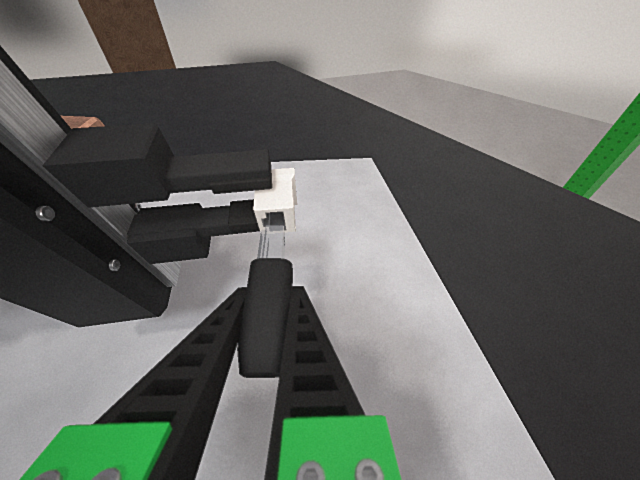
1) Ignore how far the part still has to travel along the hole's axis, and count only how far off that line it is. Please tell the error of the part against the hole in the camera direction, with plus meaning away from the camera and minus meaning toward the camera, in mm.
-1.6 mm
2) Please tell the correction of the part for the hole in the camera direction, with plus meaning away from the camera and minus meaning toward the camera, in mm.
+1.6 mm
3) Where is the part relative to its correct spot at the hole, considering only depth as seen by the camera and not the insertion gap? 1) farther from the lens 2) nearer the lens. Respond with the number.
2
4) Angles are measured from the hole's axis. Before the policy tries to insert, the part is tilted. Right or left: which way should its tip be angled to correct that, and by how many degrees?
Left, 4.7 degrees
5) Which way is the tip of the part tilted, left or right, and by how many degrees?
Right, 4.7 degrees
